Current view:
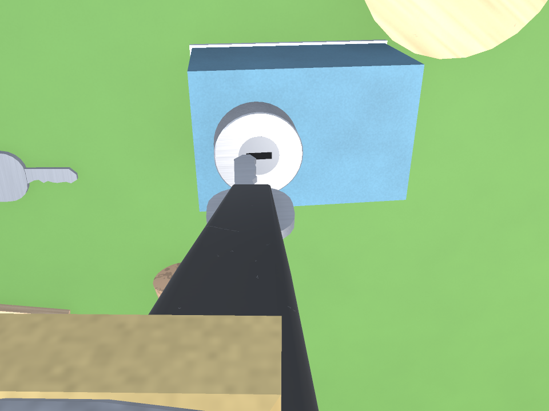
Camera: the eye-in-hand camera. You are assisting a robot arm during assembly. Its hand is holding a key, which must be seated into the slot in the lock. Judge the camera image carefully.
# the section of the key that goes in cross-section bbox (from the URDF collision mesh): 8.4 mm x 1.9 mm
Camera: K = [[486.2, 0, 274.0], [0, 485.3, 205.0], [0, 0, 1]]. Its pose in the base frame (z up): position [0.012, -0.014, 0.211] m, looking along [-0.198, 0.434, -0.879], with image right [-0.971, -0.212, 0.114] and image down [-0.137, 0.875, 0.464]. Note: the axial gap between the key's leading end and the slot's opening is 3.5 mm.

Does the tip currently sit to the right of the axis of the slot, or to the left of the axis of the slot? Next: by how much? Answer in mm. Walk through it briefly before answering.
Tip at (246, 157), slot at (259, 156)
Gap along the axis ≈ 3.5 mm
Pushed straight in, it lands at (245, 153)
Its miss has a component of 12.6 px to the left
Scale that way ≈ 2.88 px/mm
Offset = 12.6 / 2.88 = 4.4 mm
=> 4.4 mm left

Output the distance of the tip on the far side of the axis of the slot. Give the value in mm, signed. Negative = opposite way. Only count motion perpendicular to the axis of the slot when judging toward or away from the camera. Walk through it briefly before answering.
Tip at (246, 157), slot at (259, 156)
Gap along the axis ≈ 3.5 mm
Pushed straight in, it lands at (245, 153)
Its miss has a component of 5.1 px nearer to the camera
Scale that way ≈ 2.68 px/mm
Offset = 5.1 / 2.68 = 1.9 mm
=> -1.9

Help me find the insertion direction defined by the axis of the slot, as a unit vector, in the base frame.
[0.00, 0.00, -1.00]

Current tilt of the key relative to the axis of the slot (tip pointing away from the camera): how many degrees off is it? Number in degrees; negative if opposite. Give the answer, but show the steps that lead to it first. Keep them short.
Tip at (246, 157)
10 mm back along its center line: (247, 171)
If it were straight, that would be at (248, 168)
The difference has a component of 2.6 px further from the camera
At about 2.84 px/mm, that's 2.6 / 2.84 = 0.9 mm
Its tail end leans asin(0.9 / 10) = 5° that way, so its tip points nearer to the camera
=> -5

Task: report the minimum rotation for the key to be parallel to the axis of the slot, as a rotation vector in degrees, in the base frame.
[6, -1, 0]

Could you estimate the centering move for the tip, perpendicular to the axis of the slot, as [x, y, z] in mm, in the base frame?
[-4.8, 0.2, 0.0]

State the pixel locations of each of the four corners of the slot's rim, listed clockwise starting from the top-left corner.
(246, 153), (271, 152), (271, 158), (246, 159)

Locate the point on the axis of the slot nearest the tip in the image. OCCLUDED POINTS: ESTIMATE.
(259, 159)

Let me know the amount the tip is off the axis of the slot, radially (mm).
4.8
